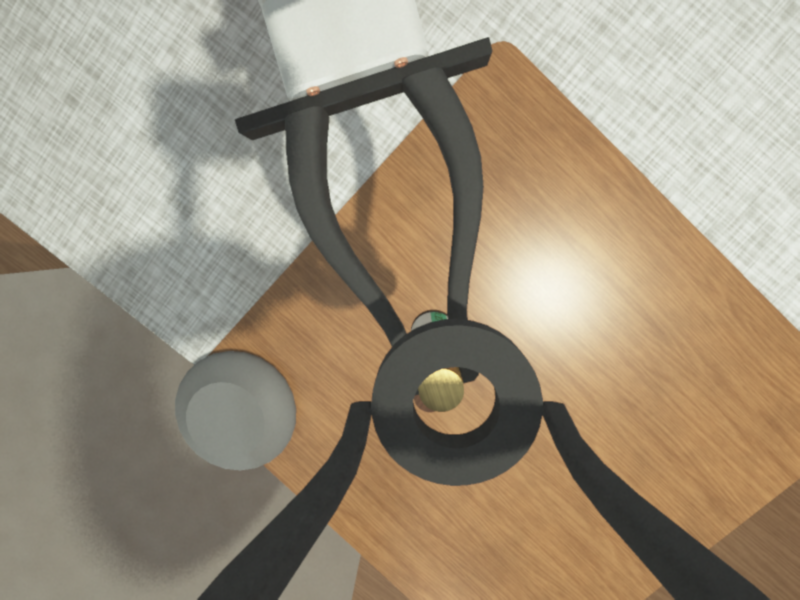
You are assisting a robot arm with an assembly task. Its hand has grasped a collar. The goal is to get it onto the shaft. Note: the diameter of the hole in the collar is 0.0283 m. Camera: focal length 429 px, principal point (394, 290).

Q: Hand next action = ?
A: It's lined up and straight, so push it straight on.
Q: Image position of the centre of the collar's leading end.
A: (453, 396)
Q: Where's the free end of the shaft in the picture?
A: (441, 390)
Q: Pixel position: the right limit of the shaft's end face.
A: (463, 387)
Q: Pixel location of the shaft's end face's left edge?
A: (419, 394)
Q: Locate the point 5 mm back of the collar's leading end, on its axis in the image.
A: (455, 402)
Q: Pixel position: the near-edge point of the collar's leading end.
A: (440, 319)
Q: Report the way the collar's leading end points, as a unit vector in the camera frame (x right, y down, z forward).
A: [0.05, -0.17, 0.98]
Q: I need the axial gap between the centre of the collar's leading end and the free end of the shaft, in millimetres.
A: 5.4
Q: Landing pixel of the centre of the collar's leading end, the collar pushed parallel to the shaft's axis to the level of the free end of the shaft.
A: (452, 390)
